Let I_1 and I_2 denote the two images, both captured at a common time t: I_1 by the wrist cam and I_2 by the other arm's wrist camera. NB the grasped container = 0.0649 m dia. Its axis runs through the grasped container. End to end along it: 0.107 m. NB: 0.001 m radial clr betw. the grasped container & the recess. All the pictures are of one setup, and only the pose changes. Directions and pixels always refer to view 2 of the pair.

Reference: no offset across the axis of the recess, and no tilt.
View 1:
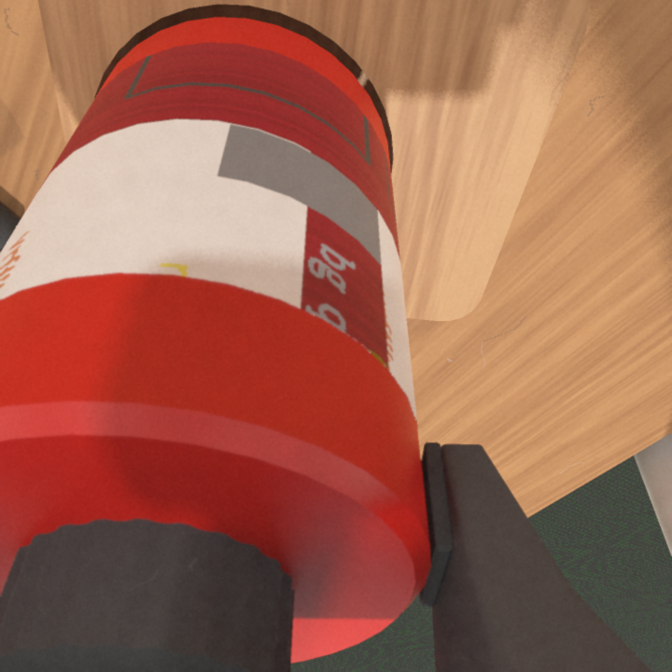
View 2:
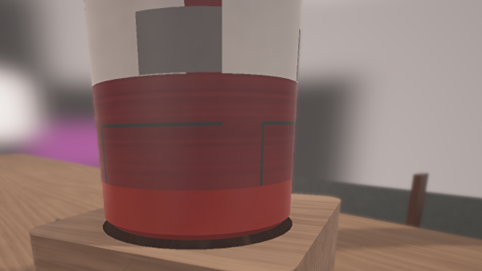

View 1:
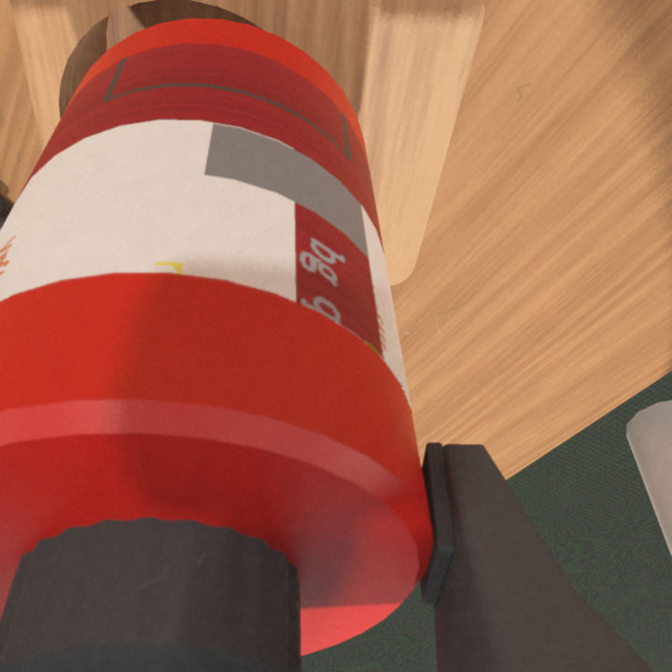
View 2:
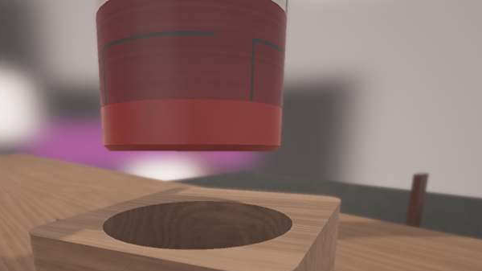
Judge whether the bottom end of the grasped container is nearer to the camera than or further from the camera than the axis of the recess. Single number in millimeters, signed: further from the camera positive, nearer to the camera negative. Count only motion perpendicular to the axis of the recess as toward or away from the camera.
12
